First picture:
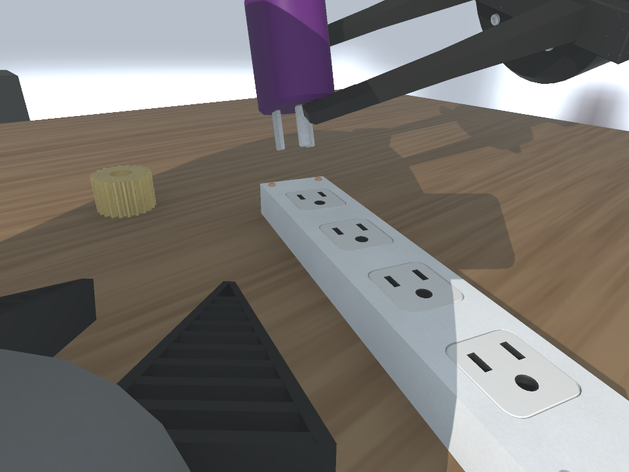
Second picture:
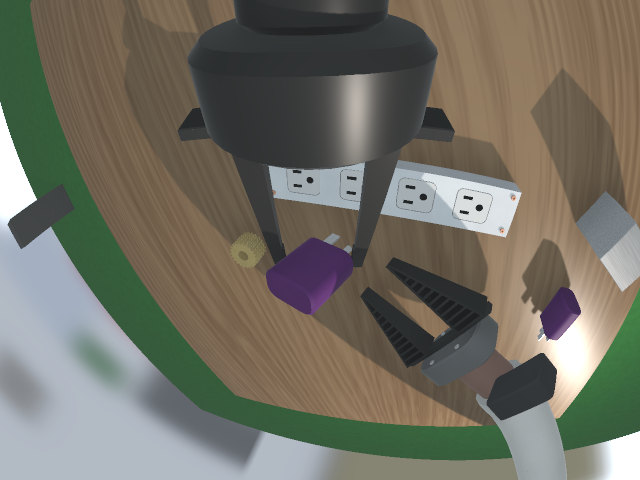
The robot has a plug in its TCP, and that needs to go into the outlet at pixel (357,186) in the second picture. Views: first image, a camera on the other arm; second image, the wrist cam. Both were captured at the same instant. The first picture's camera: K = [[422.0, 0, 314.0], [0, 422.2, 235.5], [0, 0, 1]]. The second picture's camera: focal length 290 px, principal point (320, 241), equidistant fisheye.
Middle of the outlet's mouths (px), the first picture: (355, 233)
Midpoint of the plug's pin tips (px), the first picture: (300, 147)
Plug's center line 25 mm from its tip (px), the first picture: (292, 80)
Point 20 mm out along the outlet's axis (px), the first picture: (358, 192)
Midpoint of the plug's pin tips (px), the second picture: (342, 245)
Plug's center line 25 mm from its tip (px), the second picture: (321, 263)
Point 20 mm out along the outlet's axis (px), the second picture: (352, 197)
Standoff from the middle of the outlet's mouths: 41.9 mm
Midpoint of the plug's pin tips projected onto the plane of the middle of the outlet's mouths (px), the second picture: (354, 216)
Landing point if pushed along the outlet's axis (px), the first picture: (299, 242)
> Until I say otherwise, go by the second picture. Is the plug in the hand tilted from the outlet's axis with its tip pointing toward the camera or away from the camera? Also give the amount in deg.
7° toward
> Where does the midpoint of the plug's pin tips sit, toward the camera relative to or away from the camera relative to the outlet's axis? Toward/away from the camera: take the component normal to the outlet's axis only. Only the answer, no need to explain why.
Away
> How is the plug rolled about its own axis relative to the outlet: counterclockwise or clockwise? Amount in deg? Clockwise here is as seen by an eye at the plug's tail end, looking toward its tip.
0°
